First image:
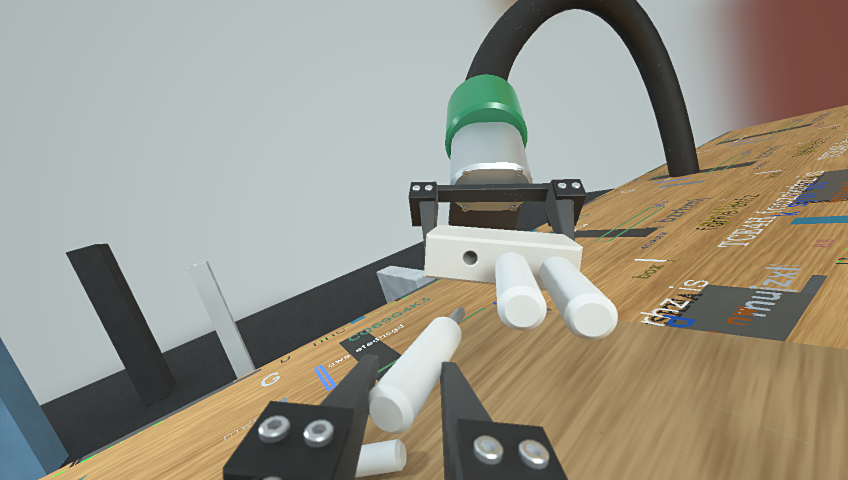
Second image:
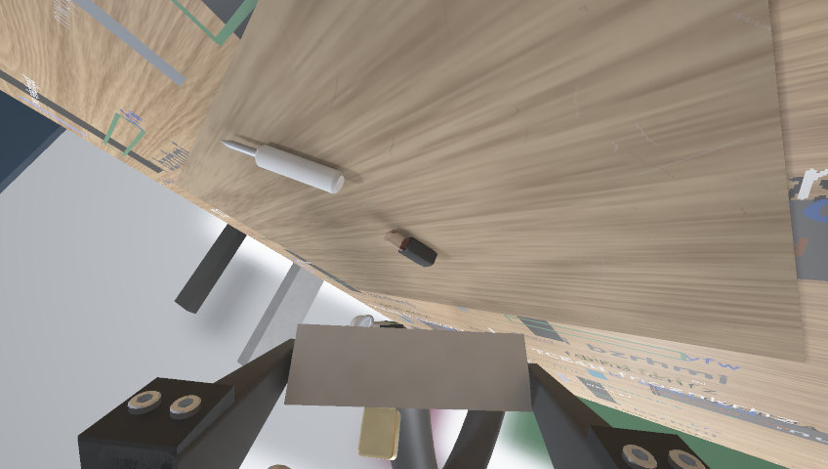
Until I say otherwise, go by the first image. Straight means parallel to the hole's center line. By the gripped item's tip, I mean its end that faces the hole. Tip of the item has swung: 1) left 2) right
2
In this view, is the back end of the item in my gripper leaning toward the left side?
Yes
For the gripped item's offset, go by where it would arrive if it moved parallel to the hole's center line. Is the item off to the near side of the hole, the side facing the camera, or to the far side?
far
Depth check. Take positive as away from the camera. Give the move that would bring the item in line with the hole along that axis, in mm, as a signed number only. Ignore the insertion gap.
-24.0
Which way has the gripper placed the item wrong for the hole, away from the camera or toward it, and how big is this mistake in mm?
Away from the camera, 24.0 mm.
